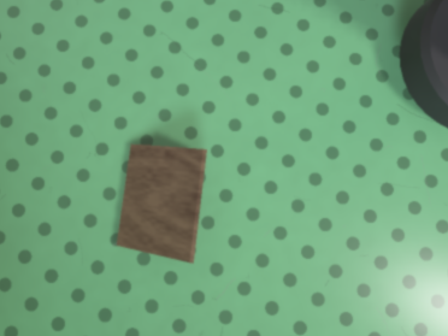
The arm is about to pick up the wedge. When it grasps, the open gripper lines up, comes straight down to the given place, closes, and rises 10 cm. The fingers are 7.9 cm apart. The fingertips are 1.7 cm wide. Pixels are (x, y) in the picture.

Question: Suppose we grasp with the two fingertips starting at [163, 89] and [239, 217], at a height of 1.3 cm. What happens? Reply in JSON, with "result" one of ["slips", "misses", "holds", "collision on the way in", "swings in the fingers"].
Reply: {"result": "slips"}
